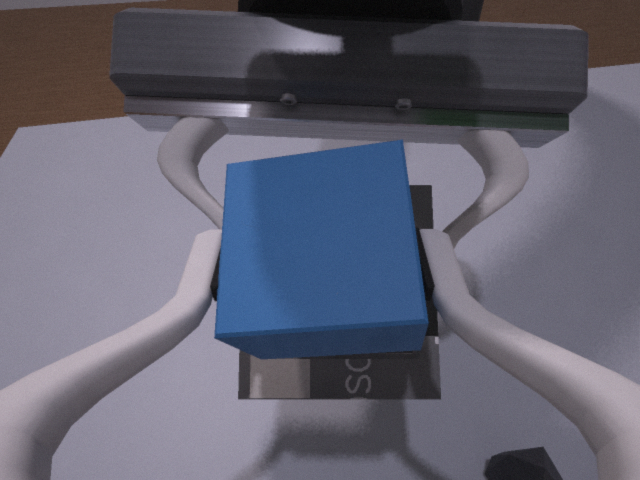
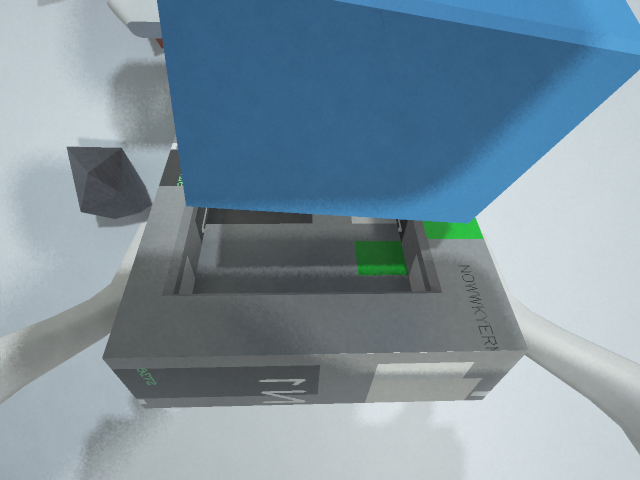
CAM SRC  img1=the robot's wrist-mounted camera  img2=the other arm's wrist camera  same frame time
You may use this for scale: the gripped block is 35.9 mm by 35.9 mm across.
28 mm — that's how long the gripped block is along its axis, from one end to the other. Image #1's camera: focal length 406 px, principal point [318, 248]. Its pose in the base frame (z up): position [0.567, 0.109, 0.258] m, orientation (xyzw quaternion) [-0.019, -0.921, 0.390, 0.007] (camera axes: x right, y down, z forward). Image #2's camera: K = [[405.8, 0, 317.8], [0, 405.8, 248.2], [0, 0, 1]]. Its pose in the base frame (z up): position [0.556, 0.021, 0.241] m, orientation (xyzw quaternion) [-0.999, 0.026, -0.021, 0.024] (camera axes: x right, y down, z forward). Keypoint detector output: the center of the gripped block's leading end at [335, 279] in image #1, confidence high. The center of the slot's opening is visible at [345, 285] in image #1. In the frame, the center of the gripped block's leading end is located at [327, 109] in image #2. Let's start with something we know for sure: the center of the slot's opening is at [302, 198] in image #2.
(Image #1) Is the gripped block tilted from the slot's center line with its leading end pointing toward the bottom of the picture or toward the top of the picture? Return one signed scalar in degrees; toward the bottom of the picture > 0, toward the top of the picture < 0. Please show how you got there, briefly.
Leading end at [335, 279]
20 mm back along its center line: [320, 247]
If it were straight, that would be at [338, 272]
The difference has a component of 25.3 px toward the top of the picture
At about 5.08 px/mm, that's 25.3 / 5.08 = 5.0 mm
Its tail end leans asin(5.0 / 20) = 14° that way, so its leading end points toward the bottom of the picture
=> 14

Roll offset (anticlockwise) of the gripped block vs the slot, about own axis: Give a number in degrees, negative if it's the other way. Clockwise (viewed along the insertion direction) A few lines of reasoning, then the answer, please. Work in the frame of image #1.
Across its leading end, its midline runs from [266, 285] to [408, 273]
Matched to the slot, that would run from [266, 282] to [408, 277]
So it's rolled about 3° anticlockwise
=> 3

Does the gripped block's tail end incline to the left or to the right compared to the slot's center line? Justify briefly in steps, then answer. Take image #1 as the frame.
Leading end at [335, 279]
20 mm back along its center line: [320, 247]
If it were straight, that would be at [338, 272]
The difference has a component of 17.7 px to the left
At about 5.12 px/mm, that's 17.7 / 5.12 = 3.5 mm
Its tail end leans asin(3.5 / 20) = 10° that way, so its leading end points to the right
=> left

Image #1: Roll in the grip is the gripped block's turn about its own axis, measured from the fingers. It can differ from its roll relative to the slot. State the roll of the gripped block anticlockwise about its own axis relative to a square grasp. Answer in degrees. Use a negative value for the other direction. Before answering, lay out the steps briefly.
Across its leading end, its midline runs from [266, 285] to [408, 273]
Square in the fingers, that would run from [266, 283] to [408, 275]
So it's rolled about 2° anticlockwise
=> 2
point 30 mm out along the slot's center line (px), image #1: [353, 277]
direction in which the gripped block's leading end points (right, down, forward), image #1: [0.18, 0.39, 0.90]
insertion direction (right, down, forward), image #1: [0.01, 0.15, 0.99]
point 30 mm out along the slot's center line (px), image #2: [303, 14]
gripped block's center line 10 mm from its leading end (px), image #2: [346, 49]
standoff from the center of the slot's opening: 17.7 mm
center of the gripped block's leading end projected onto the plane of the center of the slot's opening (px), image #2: [322, 200]
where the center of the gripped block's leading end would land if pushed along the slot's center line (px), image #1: [333, 284]

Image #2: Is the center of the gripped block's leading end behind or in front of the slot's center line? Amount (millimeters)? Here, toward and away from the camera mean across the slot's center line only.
in front, 0.2 mm

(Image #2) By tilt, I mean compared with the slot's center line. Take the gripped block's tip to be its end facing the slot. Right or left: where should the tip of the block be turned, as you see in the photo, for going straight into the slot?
right
